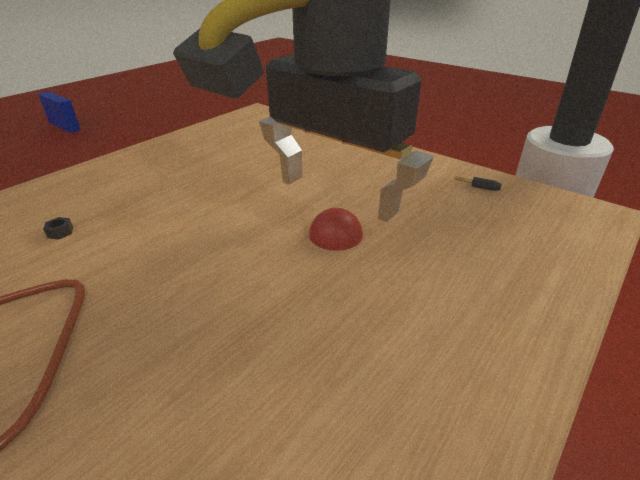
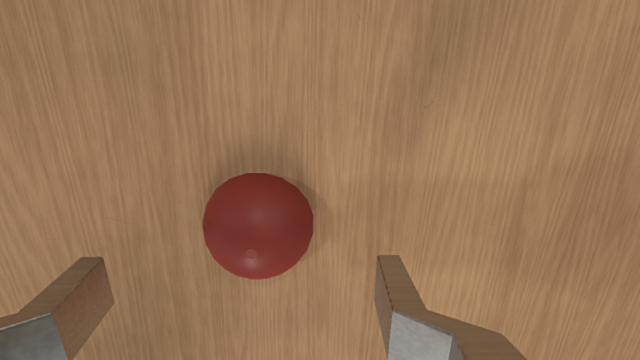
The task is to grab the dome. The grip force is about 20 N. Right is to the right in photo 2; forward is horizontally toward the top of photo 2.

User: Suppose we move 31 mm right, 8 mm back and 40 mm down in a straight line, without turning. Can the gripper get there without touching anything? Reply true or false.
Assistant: false
